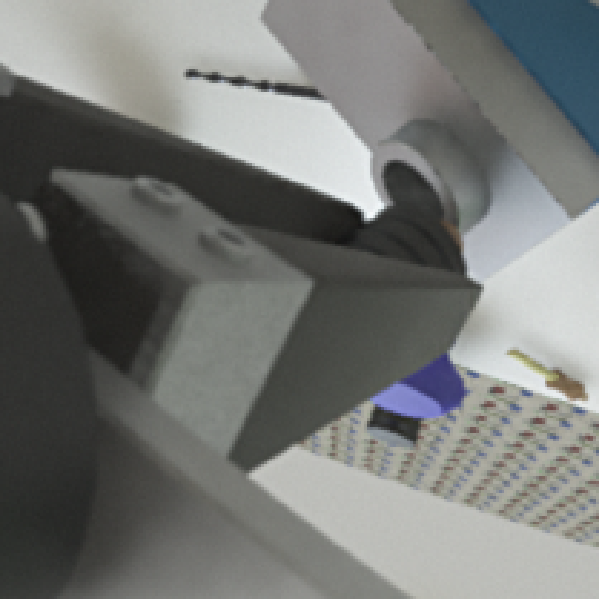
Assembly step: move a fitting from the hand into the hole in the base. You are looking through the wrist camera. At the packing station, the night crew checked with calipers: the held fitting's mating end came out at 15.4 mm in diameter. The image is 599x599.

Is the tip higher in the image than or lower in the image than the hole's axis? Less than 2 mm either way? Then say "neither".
lower
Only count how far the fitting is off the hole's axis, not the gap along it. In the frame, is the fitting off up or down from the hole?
down
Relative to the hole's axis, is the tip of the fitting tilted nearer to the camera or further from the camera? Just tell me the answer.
further
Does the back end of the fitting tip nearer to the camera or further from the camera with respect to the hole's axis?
nearer
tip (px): (445, 240)
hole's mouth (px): (412, 196)
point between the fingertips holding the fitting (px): (401, 275)
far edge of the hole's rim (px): (397, 210)
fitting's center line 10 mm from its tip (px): (415, 262)
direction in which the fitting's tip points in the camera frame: [0.54, -0.47, 0.70]
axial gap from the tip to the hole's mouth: 1.2 mm
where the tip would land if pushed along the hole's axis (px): (449, 236)
